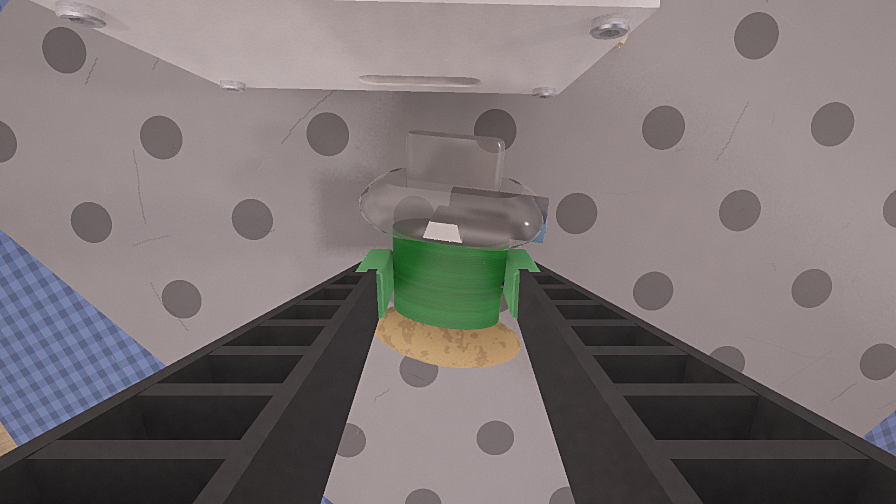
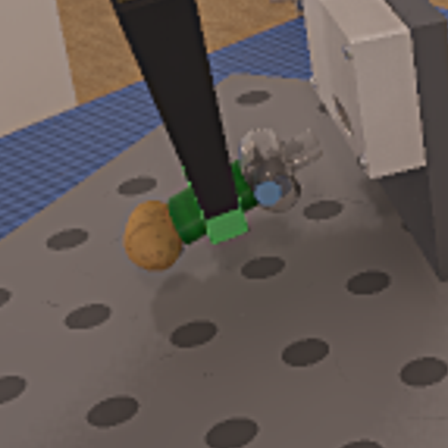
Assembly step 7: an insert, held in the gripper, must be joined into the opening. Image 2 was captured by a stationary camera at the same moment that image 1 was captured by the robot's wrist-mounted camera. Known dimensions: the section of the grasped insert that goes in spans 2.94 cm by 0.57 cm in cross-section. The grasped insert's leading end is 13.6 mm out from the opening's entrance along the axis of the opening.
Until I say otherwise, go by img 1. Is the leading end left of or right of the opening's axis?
right
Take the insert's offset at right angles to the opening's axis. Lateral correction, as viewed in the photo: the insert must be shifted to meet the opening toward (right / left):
Left
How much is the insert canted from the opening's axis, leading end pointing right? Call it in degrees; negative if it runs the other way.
1
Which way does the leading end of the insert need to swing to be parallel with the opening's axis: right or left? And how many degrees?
left, 1 deg
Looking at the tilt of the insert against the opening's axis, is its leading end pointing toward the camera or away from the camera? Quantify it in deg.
toward, 20 deg
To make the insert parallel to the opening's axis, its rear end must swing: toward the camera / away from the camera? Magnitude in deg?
toward, 20 deg
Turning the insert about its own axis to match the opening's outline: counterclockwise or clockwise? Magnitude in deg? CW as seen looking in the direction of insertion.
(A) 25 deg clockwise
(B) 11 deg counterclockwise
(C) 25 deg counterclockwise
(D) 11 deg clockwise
D
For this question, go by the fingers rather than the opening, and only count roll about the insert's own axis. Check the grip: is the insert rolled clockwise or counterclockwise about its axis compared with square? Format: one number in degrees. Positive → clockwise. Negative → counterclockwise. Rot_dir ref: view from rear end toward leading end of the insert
-11
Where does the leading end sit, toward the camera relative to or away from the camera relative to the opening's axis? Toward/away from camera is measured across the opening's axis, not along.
away
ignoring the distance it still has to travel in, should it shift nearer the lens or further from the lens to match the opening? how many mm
nearer the lens, 4.7 mm
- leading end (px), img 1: [455, 135]
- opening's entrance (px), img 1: [420, 81]
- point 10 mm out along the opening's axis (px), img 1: [419, 119]
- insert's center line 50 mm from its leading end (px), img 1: [447, 280]
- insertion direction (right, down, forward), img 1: [0.02, -0.99, -0.16]
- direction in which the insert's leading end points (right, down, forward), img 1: [0.05, -0.87, -0.49]
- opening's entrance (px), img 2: [342, 114]
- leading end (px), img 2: [317, 141]
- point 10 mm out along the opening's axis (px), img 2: [318, 120]
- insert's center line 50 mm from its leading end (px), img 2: [208, 204]
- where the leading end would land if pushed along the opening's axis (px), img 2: [349, 134]
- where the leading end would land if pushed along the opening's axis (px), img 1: [456, 86]
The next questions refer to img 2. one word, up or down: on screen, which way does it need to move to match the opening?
up
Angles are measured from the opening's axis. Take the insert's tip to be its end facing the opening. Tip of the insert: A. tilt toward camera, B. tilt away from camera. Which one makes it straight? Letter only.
B
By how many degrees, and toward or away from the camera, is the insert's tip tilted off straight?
10 degrees, toward the camera.
